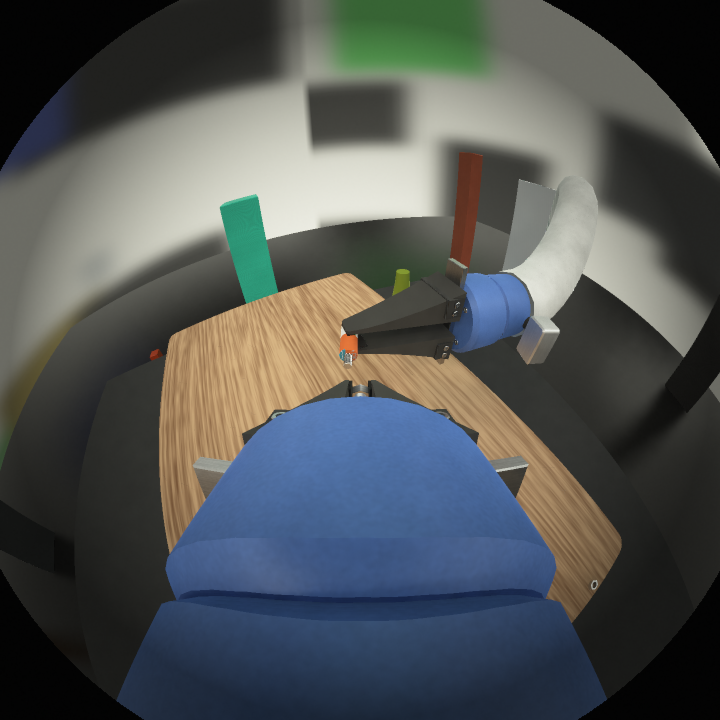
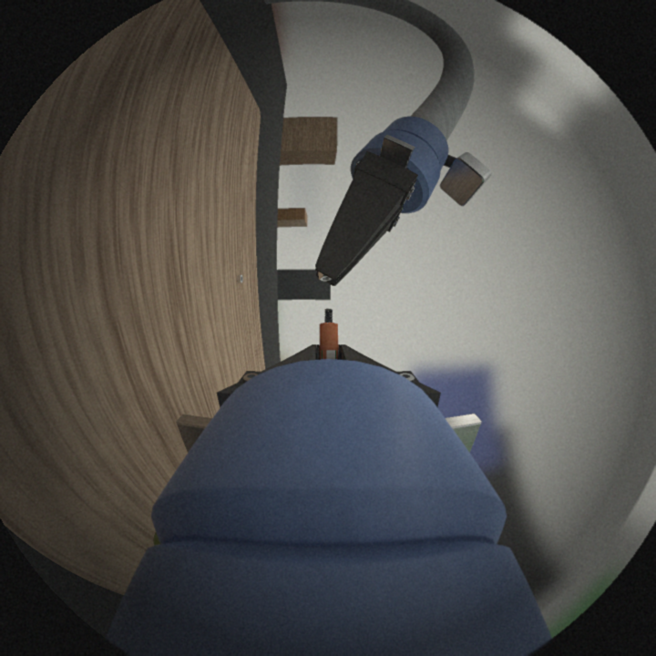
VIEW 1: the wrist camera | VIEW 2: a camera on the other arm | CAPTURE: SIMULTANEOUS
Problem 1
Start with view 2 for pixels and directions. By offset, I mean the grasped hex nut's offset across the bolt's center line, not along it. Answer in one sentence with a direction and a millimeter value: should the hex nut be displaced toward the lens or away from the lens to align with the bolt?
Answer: It should be displaced 8.4 mm away from the lens.
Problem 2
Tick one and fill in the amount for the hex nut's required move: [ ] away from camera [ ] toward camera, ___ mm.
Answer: Away from camera, 8.4 mm
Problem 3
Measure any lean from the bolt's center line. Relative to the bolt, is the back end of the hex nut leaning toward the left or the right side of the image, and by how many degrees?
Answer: Toward the left side, 7 degrees
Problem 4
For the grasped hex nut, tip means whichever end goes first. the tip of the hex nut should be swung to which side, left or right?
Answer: left
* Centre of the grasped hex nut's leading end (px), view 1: [360, 388]
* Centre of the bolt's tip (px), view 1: [347, 366]
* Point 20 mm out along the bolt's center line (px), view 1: [346, 389]
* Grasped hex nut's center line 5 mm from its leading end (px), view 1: [360, 395]
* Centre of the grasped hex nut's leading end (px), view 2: [327, 278]
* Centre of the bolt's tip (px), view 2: [328, 309]
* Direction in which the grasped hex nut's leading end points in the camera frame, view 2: [0.11, 0.99, -0.09]
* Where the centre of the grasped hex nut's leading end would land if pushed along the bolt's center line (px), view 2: [327, 306]
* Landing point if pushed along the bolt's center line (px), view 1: [360, 367]
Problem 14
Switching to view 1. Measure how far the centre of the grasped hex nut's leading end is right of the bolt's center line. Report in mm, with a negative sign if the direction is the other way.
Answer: +8.4
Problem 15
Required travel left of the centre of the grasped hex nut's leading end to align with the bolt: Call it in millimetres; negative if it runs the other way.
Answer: +8.4
